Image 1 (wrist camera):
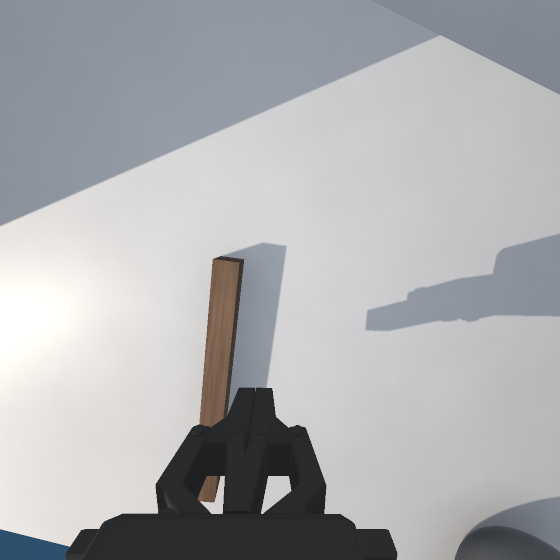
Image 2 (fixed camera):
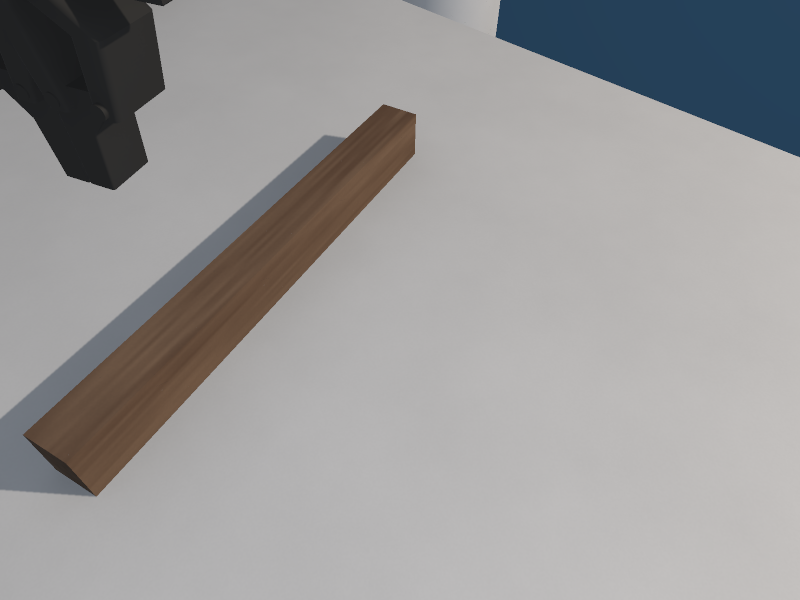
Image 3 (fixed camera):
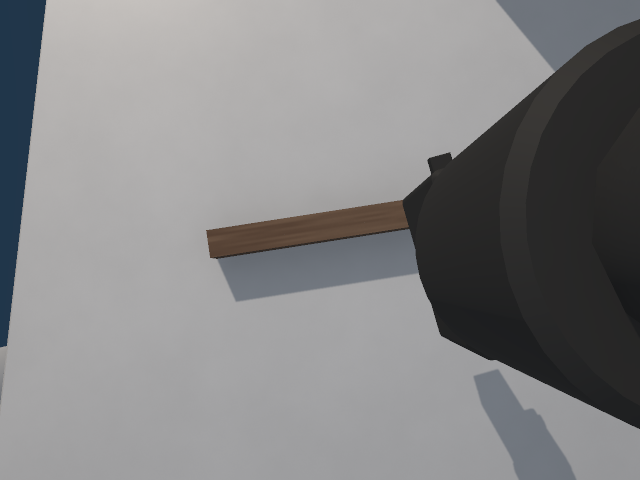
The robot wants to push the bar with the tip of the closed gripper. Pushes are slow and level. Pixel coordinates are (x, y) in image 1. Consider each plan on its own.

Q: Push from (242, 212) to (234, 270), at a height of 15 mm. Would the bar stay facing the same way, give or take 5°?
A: Yes.

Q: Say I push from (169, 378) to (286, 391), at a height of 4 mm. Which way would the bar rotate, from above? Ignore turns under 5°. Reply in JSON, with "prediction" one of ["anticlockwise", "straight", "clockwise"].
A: {"prediction": "anticlockwise"}

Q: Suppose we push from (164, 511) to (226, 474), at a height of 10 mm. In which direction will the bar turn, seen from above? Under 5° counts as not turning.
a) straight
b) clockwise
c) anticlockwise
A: c

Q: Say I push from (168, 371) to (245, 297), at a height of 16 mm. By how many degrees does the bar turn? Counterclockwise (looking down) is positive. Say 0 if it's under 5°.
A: -16

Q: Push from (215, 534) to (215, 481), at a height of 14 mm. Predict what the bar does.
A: It slides along with almost no turn.

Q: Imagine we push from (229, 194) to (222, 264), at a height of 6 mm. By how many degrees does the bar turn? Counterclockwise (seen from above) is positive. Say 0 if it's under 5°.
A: 0
